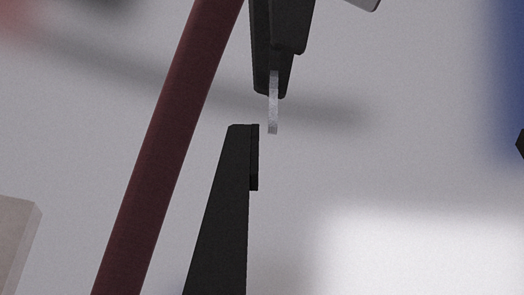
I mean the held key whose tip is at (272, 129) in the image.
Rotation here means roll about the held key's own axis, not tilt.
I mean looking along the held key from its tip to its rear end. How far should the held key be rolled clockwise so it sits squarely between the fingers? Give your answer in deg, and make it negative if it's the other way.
+15

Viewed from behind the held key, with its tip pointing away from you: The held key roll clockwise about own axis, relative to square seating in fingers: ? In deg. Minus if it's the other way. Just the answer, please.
+15

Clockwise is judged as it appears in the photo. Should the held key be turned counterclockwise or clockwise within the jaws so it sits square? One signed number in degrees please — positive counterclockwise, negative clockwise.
-15

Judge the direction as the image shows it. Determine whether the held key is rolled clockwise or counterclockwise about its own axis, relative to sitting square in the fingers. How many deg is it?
Counterclockwise, 15°
